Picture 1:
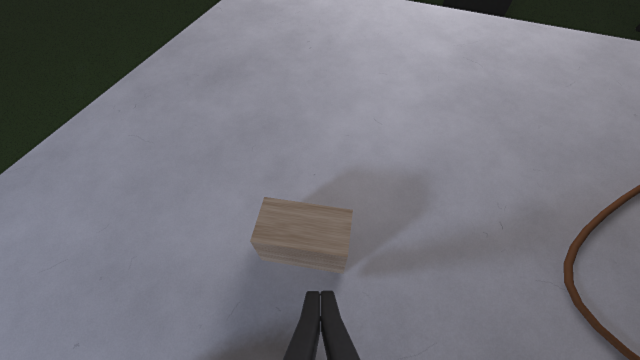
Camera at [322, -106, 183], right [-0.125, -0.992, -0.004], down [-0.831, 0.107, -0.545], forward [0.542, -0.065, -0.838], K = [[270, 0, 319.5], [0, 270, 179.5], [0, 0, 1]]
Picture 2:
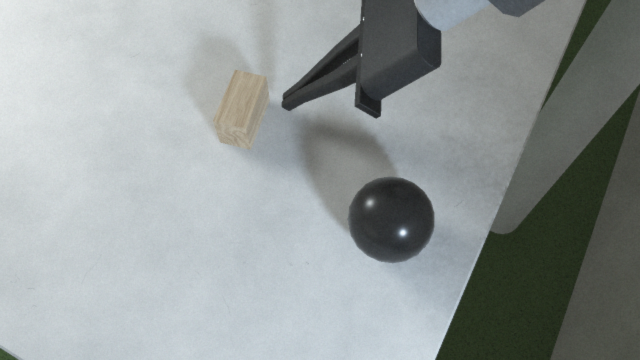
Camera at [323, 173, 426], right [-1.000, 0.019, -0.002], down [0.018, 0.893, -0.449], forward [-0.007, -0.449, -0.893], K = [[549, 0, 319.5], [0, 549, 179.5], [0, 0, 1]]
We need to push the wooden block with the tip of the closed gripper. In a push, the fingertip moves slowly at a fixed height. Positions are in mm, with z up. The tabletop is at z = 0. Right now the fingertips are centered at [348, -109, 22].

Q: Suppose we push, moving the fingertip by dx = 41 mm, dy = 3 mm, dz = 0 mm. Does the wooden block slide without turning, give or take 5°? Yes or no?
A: No
